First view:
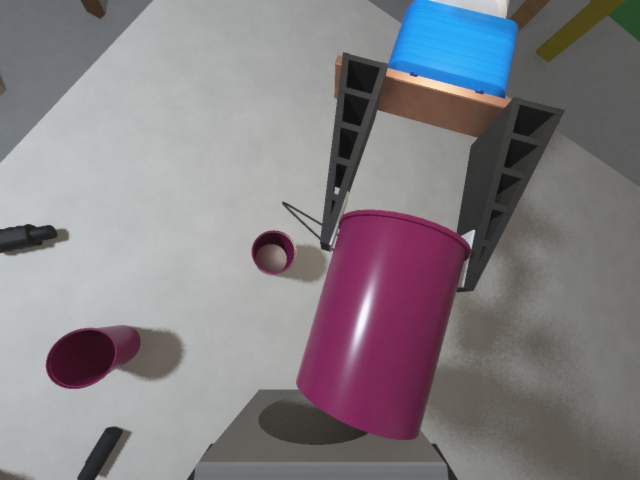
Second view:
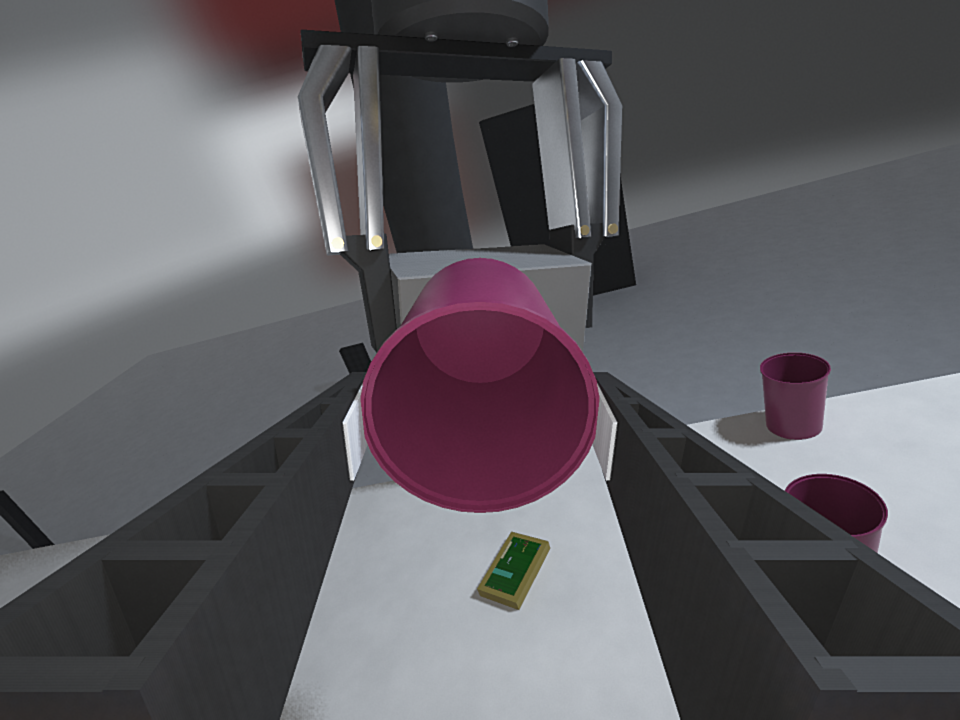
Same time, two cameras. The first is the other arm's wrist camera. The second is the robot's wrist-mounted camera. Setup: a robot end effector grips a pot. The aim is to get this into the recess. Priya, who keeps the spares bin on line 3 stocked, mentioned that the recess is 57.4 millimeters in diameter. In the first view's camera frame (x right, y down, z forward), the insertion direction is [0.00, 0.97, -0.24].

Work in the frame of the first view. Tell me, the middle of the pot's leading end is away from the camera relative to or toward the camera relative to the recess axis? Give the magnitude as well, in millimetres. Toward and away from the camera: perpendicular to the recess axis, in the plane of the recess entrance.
toward, 22.2 mm
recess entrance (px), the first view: [319, 413]
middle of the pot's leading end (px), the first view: [355, 400]
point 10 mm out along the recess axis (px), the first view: [319, 390]
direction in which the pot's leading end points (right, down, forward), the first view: [-0.31, 0.92, -0.22]
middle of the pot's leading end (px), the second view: [479, 324]
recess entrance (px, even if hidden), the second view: [503, 360]
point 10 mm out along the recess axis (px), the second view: [512, 369]
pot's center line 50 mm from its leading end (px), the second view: [479, 379]
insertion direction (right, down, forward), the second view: [-0.31, -0.38, 0.87]
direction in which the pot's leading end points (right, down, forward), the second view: [0.00, -0.39, 0.92]
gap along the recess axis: 13.0 mm
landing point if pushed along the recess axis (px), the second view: [470, 314]
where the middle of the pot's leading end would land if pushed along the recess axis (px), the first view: [355, 436]
